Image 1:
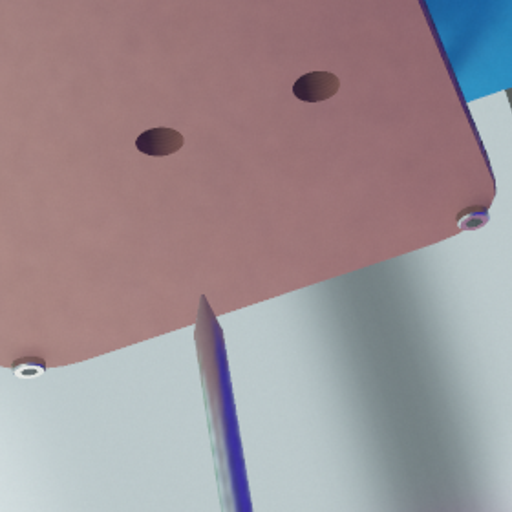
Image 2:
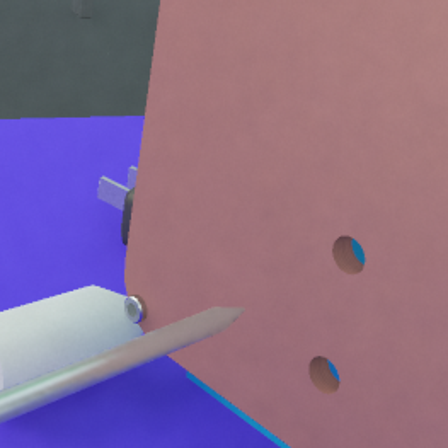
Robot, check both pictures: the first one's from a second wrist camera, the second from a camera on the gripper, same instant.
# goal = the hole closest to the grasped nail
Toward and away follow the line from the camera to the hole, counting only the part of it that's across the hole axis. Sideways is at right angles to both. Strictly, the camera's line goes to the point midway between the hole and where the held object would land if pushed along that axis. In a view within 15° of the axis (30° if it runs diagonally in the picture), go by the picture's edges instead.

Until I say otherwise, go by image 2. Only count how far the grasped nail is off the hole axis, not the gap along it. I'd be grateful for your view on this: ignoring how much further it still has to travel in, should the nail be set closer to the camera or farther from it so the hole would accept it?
closer
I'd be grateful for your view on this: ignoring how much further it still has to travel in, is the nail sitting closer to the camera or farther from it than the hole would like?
farther
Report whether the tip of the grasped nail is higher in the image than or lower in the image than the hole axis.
lower
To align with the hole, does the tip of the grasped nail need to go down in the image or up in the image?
up
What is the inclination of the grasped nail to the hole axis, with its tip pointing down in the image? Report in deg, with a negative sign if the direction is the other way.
0.0
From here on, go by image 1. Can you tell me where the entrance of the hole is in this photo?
(160, 142)
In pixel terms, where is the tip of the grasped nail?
(202, 295)
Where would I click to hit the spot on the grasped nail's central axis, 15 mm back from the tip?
(221, 411)
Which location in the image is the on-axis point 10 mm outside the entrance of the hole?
(170, 208)
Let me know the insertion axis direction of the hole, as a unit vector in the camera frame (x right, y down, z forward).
[-0.24, -0.88, 0.41]
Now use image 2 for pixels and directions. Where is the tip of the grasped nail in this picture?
(243, 309)
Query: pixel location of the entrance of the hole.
(348, 255)
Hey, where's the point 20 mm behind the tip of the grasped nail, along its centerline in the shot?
(136, 352)
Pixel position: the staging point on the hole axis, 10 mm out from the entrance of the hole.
(306, 271)
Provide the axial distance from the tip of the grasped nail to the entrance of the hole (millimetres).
23
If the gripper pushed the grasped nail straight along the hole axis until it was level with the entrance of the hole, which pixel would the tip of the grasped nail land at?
(345, 268)
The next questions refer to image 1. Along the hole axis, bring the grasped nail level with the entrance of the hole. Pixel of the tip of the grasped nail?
(176, 136)
